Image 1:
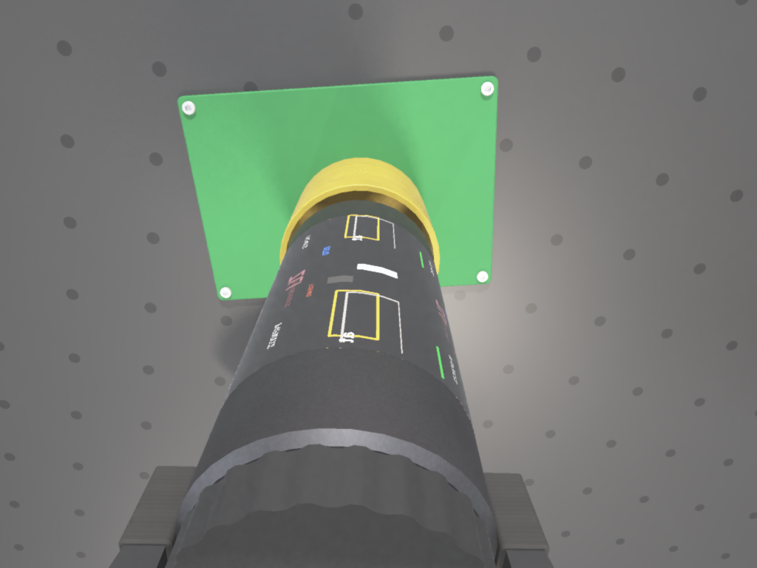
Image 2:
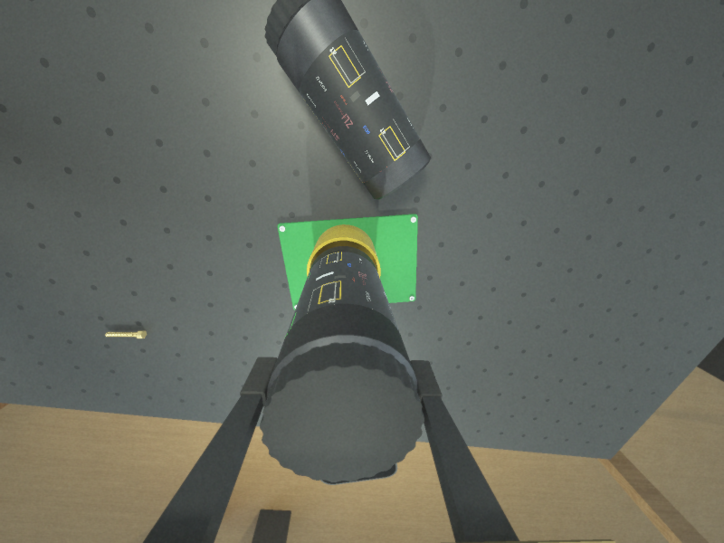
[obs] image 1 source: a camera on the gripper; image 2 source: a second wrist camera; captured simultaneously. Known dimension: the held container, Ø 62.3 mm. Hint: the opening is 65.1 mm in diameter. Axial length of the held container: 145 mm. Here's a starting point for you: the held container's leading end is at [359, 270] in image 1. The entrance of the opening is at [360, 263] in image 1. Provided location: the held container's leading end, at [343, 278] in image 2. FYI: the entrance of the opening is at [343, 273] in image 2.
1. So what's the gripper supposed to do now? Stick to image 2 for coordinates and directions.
It's lined up and straight, so guide it straight in.
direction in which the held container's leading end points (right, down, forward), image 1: [0.00, -0.44, 0.90]
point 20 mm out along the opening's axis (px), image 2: [343, 282]
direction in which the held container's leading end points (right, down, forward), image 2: [-0.07, -0.35, 0.93]
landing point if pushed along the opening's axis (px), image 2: [343, 274]
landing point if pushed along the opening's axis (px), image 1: [360, 261]
